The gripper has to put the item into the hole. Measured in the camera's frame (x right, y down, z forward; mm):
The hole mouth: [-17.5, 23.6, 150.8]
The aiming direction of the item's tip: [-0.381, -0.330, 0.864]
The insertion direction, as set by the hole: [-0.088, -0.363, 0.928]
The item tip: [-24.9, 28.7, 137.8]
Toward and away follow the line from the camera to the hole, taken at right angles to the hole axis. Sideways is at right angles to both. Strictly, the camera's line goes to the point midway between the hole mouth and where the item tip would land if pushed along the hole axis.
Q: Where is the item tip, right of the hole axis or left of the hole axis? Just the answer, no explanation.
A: left
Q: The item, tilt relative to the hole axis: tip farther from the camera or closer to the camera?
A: farther
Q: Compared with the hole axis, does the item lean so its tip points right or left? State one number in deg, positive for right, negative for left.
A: -17.1
